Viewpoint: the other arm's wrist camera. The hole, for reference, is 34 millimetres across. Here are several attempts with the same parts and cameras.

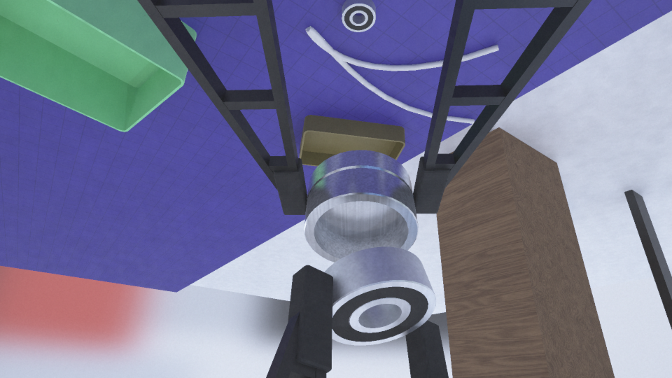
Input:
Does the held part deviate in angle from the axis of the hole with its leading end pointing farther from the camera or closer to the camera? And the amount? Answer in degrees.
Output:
farther, 1.3°
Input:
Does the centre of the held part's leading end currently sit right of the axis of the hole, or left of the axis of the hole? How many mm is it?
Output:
right, 2.6 mm
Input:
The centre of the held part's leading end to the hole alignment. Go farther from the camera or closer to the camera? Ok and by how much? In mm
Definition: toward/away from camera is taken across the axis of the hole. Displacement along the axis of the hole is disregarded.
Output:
farther, 5.3 mm
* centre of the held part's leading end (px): (370, 282)
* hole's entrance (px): (360, 233)
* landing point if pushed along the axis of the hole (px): (367, 224)

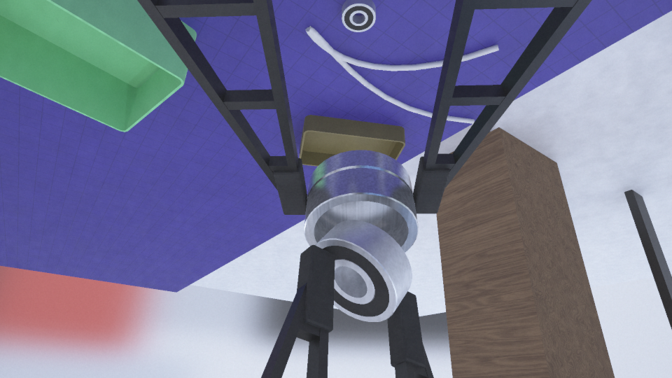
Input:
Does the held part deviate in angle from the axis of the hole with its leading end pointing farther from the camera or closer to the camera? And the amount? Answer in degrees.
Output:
farther, 13.3°
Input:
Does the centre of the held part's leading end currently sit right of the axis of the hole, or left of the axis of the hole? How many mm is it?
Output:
right, 1.9 mm
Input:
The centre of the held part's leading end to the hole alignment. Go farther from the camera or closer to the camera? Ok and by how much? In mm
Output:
closer, 2.9 mm
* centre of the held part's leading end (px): (367, 261)
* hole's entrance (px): (360, 233)
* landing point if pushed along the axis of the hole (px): (366, 238)

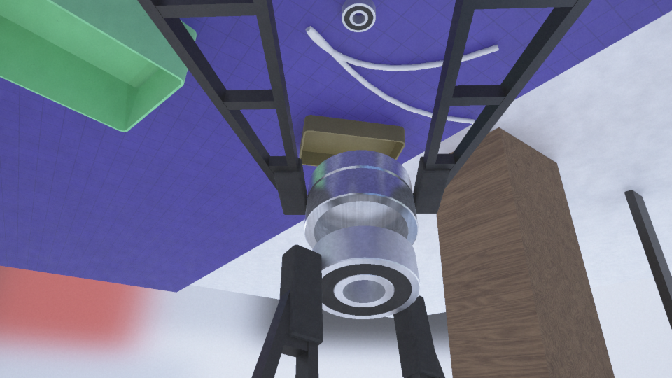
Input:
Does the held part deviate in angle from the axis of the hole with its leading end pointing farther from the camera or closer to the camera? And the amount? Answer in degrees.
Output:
farther, 0.2°
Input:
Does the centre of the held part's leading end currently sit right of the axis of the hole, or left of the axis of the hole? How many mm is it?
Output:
right, 0.3 mm
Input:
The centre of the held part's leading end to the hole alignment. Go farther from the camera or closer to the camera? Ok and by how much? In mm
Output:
farther, 6.6 mm
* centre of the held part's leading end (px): (362, 260)
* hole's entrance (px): (360, 233)
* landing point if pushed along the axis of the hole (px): (361, 221)
